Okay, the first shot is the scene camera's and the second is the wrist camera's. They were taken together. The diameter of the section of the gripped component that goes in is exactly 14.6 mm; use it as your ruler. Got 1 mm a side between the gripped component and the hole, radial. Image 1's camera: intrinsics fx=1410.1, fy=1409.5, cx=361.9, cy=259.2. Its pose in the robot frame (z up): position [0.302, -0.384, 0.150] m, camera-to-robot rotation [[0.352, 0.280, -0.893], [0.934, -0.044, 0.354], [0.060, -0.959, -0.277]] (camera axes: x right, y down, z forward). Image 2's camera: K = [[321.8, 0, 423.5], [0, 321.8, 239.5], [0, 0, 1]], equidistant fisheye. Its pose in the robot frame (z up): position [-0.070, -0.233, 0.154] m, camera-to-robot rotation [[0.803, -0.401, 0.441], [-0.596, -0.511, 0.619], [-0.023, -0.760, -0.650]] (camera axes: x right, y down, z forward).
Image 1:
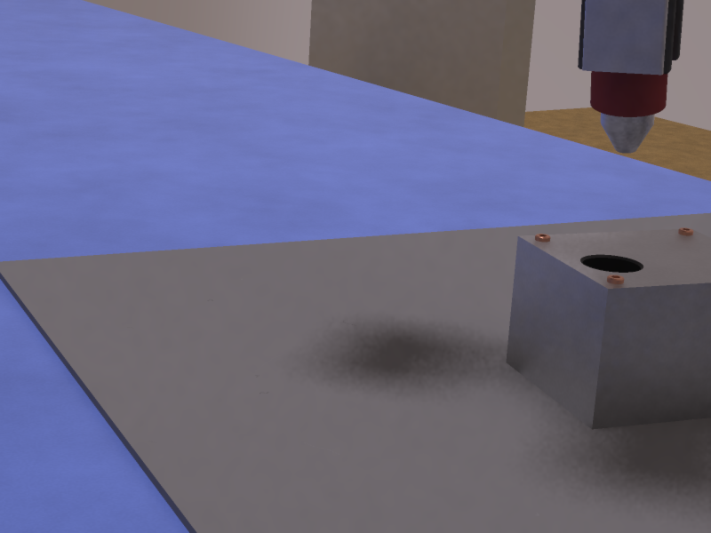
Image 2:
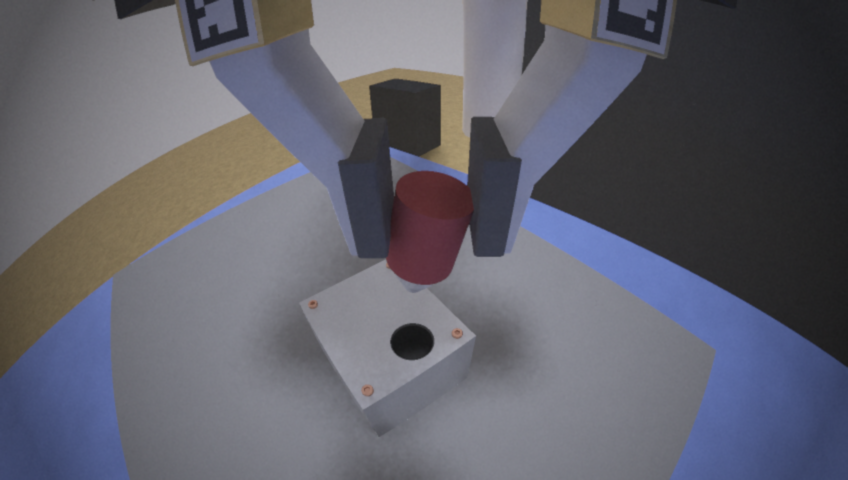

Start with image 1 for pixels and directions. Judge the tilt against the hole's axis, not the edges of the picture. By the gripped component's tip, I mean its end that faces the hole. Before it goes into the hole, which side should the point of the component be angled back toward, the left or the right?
It should be angled back toward the left.
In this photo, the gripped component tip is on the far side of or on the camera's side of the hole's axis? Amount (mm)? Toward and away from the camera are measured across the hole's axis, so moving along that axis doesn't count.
camera's side, 1.9 mm
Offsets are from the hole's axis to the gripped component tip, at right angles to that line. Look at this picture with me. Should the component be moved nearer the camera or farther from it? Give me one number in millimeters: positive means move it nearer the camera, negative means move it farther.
-1.9 mm
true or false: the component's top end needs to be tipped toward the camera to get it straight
false
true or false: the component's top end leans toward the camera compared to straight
true
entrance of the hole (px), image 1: (611, 263)
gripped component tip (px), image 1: (625, 149)
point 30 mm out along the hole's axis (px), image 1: (623, 161)
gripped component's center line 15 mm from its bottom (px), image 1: (628, 98)
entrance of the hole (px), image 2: (412, 341)
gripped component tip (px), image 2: (412, 285)
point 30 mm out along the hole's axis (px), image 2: (407, 294)
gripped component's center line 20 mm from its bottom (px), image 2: (424, 242)
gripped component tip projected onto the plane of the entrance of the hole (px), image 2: (417, 340)
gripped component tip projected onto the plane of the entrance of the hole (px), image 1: (612, 265)
